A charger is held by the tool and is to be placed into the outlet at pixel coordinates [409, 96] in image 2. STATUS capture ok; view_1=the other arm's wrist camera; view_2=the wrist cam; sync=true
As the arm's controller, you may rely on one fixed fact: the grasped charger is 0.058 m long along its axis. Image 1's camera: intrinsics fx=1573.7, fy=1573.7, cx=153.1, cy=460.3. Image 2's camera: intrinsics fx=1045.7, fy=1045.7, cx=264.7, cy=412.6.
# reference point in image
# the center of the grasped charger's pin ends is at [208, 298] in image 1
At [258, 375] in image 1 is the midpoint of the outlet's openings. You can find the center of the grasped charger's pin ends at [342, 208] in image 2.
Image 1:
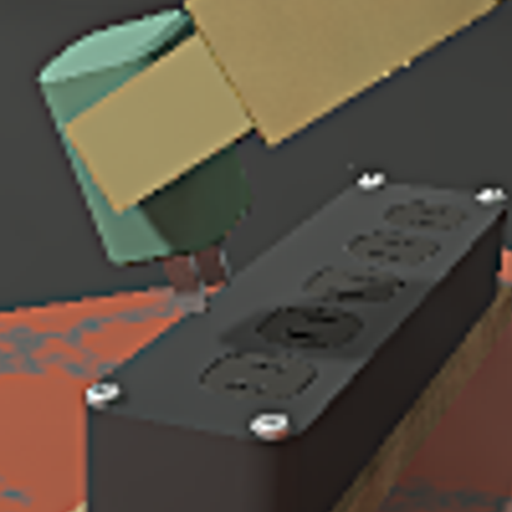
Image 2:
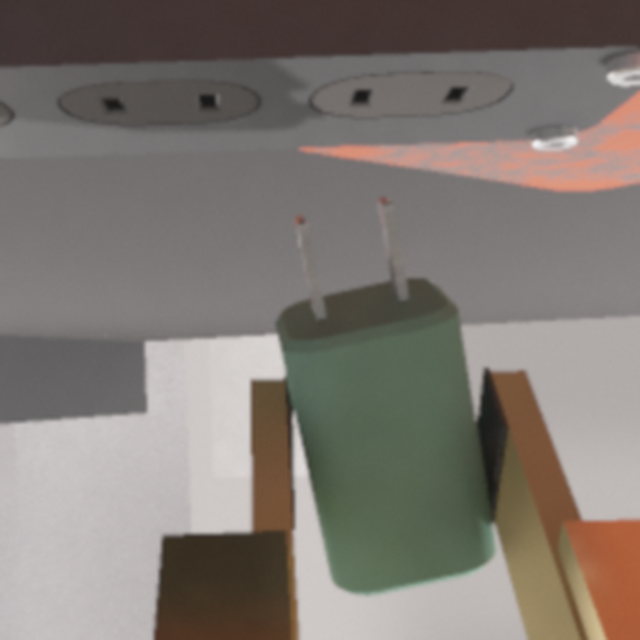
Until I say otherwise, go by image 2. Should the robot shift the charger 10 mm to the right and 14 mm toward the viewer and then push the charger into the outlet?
Not yet. Swing the charger's rear end 8° to the left and 19° toward the viewer, pivoting on its leading end. Then make that move, and push it straight in.
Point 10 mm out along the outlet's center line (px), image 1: [259, 330]
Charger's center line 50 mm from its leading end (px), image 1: [125, 77]
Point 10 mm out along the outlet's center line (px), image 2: [412, 171]
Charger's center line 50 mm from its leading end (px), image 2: [399, 509]
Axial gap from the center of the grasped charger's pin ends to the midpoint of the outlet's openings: 12 mm
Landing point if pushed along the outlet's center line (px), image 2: [339, 126]
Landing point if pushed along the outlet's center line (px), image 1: [206, 351]
